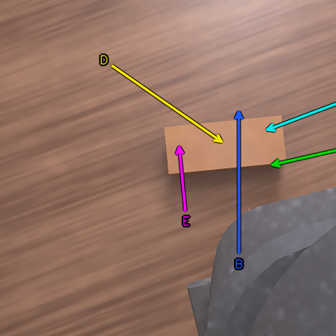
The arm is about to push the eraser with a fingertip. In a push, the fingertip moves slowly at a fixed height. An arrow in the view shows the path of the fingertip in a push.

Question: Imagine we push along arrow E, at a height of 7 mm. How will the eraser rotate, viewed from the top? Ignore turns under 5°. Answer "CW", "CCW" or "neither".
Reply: CW
